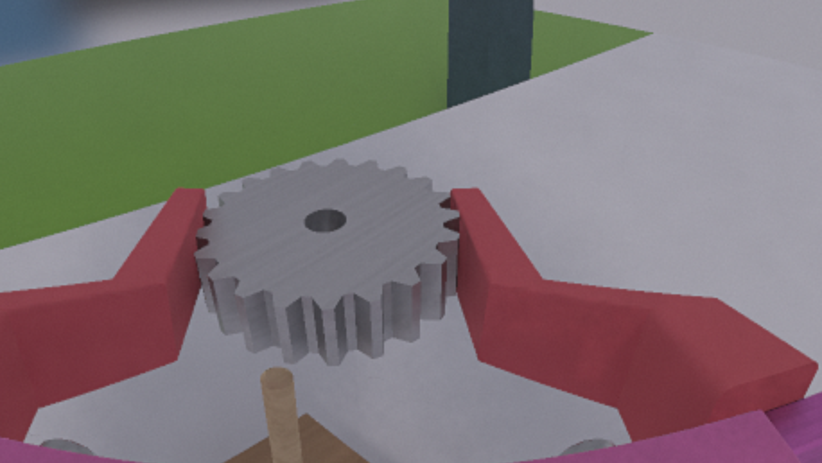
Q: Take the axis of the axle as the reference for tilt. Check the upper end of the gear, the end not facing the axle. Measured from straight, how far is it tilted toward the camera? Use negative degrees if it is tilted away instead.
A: 2°
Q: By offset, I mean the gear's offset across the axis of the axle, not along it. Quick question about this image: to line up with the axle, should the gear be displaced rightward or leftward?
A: It should be displaced leftward.
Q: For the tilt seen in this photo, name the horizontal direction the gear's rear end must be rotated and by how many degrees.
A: Right, 3°
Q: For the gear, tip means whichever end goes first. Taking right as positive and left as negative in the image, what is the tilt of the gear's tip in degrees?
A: 3°
